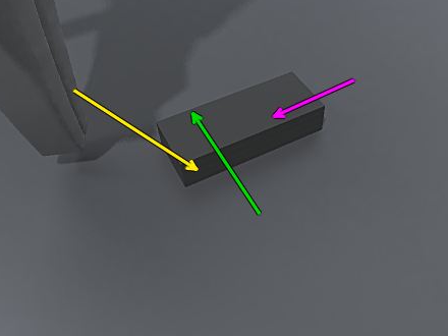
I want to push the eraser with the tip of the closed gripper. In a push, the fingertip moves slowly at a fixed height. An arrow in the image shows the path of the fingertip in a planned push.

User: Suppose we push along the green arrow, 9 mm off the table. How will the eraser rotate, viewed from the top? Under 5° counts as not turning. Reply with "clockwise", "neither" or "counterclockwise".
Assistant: clockwise
